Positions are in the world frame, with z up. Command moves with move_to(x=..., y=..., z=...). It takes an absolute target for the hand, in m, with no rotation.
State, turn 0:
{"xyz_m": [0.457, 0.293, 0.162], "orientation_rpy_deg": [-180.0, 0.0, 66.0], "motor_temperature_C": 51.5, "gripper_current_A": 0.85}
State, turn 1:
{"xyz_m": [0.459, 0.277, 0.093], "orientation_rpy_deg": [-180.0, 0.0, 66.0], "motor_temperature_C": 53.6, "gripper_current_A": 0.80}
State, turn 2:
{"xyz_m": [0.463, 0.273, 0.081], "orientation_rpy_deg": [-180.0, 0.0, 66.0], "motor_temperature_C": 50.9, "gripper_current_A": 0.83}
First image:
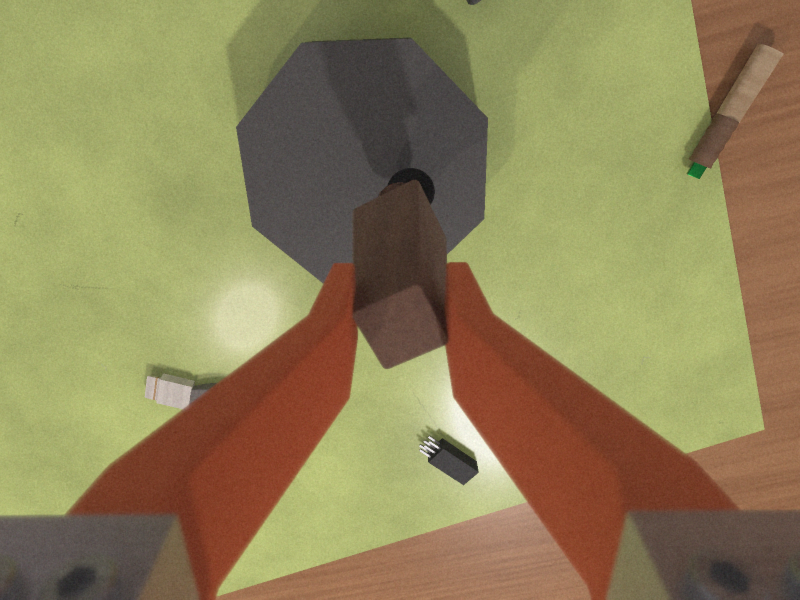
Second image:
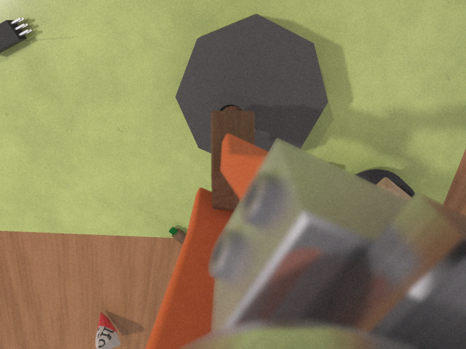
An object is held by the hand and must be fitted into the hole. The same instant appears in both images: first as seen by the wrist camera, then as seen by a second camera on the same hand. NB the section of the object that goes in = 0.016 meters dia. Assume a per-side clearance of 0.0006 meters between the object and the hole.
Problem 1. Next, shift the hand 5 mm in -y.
move_to(x=0.463, y=0.268, z=0.081)
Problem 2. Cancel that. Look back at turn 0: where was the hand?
[0.457, 0.293, 0.162]
